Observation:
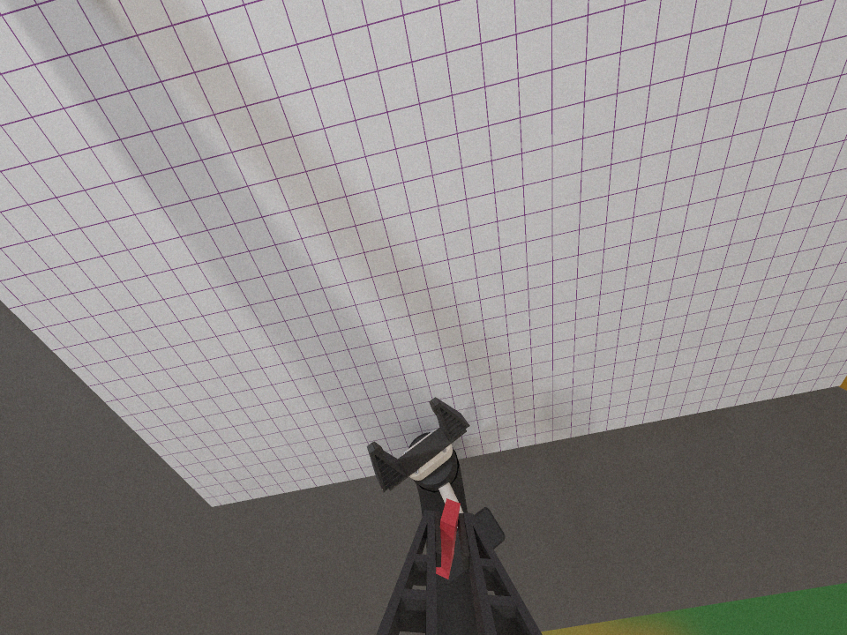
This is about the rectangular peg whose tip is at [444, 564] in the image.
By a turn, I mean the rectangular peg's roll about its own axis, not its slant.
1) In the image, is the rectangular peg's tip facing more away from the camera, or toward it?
Away
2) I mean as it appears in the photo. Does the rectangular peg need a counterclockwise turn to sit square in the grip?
Yes
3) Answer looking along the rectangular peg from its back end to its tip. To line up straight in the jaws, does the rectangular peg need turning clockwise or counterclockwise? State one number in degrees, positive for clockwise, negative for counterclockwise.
-17
